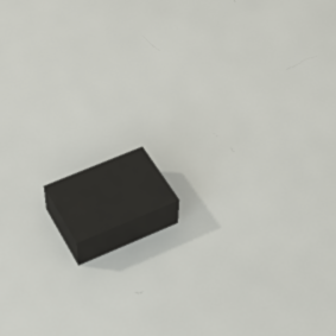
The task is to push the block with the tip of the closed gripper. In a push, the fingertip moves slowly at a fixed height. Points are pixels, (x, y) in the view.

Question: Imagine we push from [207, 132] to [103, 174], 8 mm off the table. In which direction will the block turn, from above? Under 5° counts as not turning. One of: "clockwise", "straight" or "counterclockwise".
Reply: counterclockwise
